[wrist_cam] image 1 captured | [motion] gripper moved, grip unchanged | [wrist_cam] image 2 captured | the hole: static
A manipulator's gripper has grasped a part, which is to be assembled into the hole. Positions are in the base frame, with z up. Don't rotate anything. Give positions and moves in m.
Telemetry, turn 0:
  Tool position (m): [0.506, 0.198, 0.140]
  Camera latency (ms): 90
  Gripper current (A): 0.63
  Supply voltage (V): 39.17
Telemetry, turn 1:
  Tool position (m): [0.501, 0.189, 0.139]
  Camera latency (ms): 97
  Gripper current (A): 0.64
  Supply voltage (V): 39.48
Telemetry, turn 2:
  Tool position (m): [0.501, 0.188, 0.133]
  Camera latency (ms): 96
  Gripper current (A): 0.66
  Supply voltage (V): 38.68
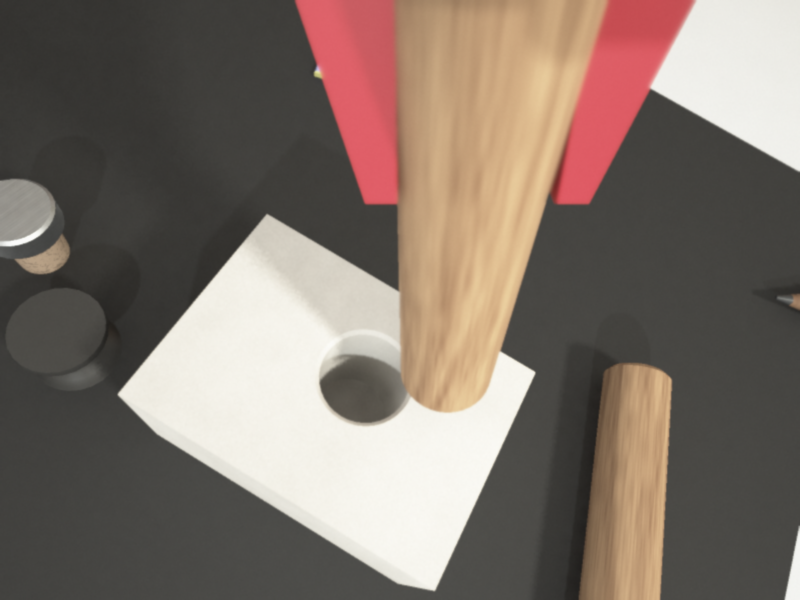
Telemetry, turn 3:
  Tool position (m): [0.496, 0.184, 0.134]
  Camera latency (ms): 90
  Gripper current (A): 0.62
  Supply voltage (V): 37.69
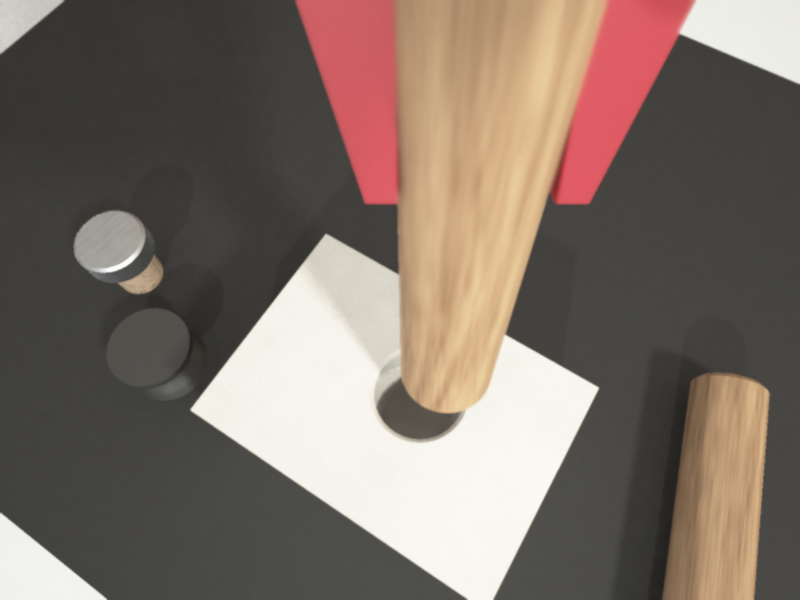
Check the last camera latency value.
90 ms
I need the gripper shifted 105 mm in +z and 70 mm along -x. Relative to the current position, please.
[-0.070, 0.000, 0.105]
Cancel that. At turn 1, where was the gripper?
[0.501, 0.189, 0.139]
